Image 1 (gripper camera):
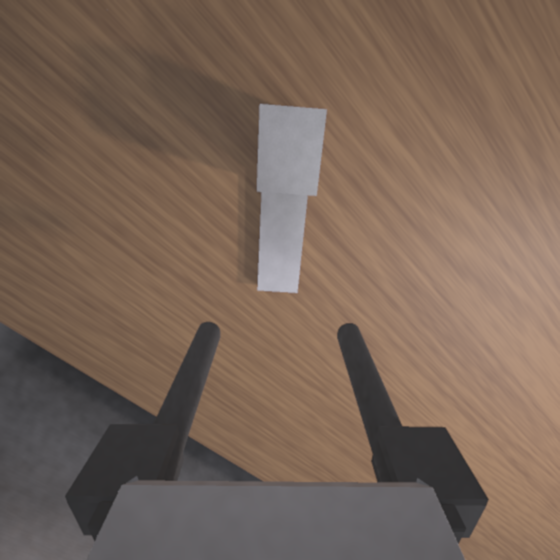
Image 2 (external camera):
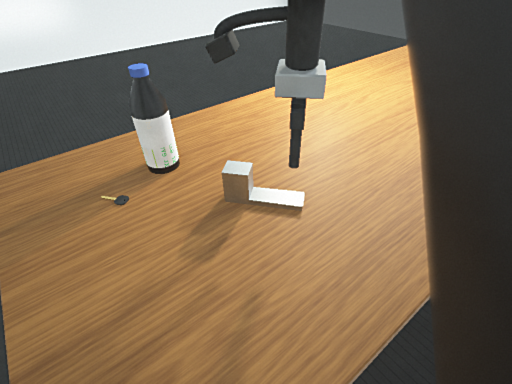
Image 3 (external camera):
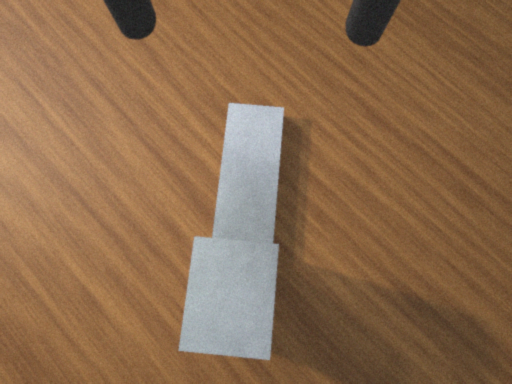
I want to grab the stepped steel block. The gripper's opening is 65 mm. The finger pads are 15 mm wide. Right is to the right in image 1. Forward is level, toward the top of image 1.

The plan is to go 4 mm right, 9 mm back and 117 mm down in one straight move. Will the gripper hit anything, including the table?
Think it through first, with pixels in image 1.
Path of the gripper's tip: (278, 331) to (284, 268)
Height above the table: 103 mm to -14 mm
After 104 mm, a finger hits the table at (324, 279).
Answer: Yes.
